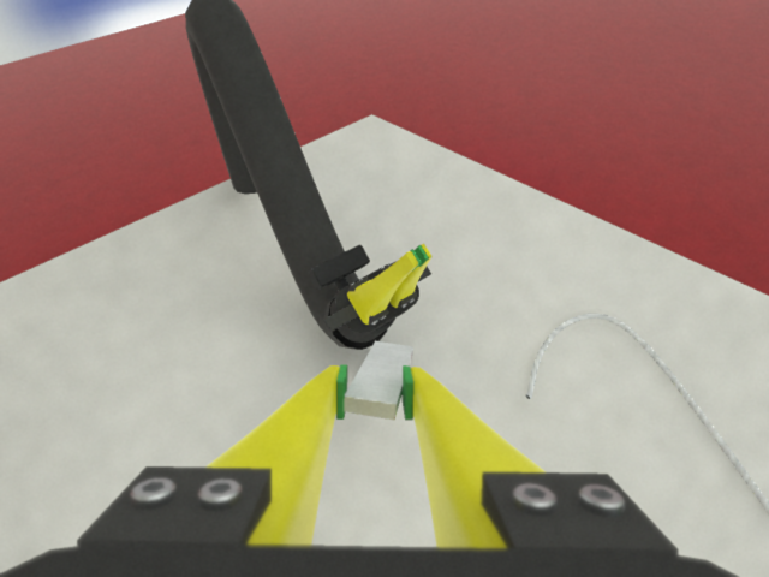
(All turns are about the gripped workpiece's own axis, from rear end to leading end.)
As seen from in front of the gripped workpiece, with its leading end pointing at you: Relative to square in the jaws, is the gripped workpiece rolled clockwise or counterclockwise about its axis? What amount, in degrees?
5 degrees counterclockwise

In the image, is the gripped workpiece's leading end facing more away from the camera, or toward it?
away
